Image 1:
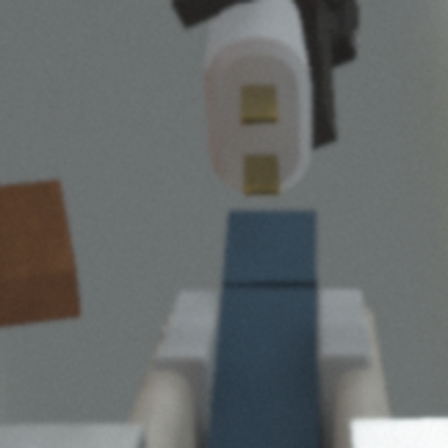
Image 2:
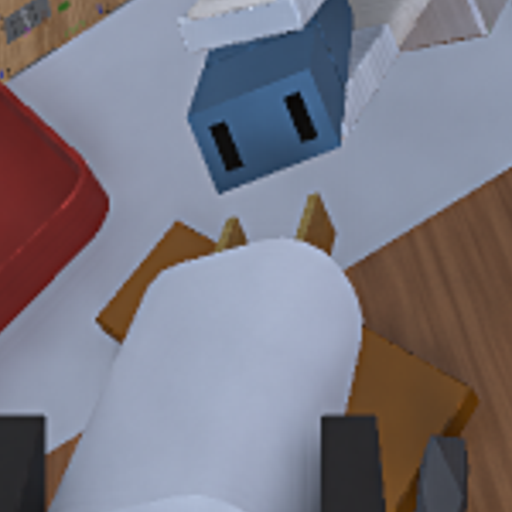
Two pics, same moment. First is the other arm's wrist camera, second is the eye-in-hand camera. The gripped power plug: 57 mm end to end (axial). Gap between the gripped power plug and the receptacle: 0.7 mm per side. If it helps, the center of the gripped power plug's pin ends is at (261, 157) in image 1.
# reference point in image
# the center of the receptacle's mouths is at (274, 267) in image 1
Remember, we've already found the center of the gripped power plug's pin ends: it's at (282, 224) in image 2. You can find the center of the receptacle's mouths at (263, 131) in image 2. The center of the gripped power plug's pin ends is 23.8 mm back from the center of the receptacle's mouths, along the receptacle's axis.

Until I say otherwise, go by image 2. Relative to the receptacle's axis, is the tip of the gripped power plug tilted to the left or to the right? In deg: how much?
6° right
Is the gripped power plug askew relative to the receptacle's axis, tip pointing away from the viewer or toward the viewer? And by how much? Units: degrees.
8° toward
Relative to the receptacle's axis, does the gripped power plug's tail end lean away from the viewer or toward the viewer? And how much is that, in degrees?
8° away
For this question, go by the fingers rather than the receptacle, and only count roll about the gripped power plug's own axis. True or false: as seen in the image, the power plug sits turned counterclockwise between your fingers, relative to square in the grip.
True
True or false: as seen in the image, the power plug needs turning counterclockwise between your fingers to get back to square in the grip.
False
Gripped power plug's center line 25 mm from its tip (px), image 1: (258, 105)
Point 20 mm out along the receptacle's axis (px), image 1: (276, 193)
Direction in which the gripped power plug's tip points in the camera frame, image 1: [0.08, 0.57, -0.82]
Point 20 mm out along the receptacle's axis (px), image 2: (248, 203)
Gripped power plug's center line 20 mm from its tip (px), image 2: (245, 333)
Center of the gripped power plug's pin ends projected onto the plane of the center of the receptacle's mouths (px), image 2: (296, 137)
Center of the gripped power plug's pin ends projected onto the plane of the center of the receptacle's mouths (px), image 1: (256, 243)
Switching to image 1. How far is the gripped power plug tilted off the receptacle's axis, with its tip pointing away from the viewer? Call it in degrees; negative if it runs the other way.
-10
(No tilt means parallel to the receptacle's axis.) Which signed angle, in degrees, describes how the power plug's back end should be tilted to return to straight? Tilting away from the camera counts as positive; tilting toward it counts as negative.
-10°
